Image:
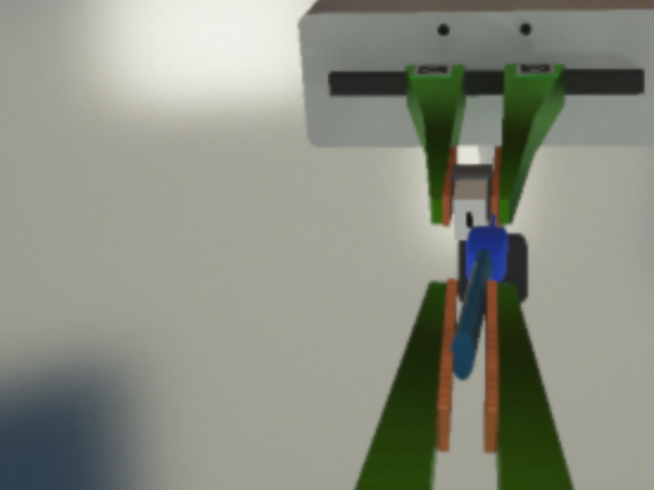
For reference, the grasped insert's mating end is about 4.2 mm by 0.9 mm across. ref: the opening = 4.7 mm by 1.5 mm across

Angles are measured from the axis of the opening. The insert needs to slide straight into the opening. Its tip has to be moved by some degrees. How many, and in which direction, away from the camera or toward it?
6 degrees, toward the camera.

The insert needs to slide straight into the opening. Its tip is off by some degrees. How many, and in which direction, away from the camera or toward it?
6 degrees, away from the camera.

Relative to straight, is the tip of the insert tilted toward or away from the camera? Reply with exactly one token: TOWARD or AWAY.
AWAY

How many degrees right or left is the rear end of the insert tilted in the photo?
4° left.

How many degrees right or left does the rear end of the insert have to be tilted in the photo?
4° right.

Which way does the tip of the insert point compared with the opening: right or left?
Right

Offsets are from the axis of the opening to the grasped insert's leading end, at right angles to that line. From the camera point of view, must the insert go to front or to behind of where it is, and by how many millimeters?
To behind, 10.0 mm

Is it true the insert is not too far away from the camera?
Yes

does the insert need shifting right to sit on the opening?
no

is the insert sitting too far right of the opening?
yes

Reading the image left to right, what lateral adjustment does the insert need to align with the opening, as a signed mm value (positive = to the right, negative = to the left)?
-6.8 mm
